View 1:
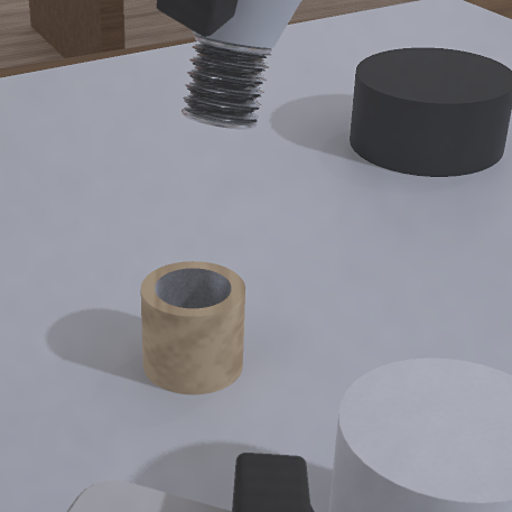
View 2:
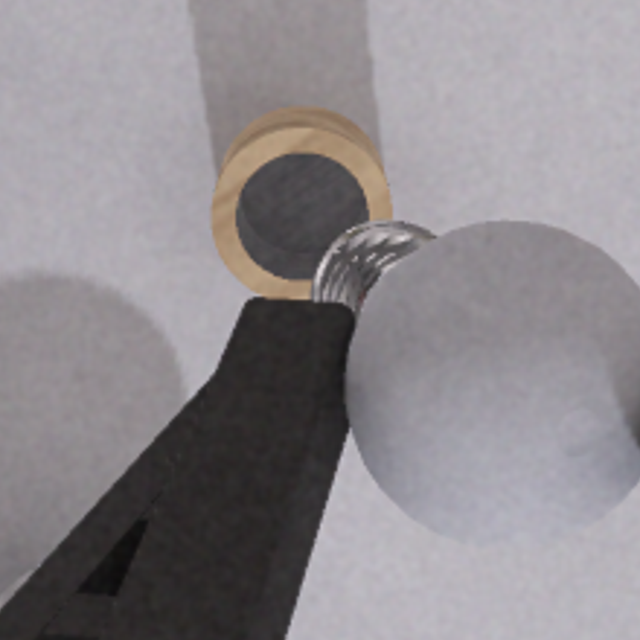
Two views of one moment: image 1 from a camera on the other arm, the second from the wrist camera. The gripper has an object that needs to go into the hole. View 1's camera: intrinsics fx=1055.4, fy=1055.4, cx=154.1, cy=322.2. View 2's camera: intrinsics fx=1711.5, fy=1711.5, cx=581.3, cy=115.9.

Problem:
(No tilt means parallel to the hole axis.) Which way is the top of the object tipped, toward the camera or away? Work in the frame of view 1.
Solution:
away

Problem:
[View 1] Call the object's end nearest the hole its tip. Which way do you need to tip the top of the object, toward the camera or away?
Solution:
toward

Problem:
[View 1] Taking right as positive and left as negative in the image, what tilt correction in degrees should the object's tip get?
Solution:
10°

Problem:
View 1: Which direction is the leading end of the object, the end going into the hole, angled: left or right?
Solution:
left

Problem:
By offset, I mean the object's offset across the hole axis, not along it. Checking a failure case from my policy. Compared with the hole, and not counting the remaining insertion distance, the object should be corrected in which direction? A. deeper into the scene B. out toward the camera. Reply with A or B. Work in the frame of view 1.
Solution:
B

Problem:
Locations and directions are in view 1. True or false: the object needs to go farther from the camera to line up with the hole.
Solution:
False

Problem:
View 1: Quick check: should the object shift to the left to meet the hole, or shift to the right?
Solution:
It should shift to the left.

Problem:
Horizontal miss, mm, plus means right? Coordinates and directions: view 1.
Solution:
4 mm
